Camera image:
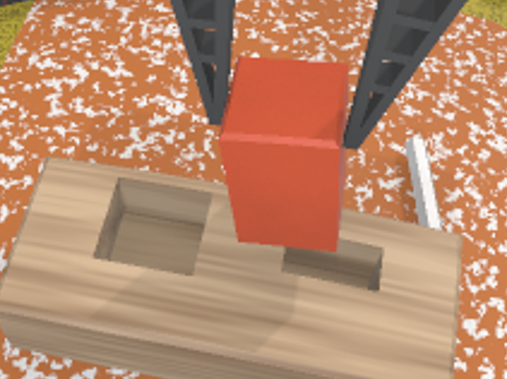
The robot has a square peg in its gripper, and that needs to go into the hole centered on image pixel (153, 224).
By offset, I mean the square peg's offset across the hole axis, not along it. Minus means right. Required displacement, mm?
39.0 mm
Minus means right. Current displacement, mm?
-39.0 mm
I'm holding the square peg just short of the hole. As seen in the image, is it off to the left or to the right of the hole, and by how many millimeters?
To the right, 39.0 mm
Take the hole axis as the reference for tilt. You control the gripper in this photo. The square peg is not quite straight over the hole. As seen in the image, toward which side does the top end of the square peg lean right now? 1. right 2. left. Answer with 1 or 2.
2
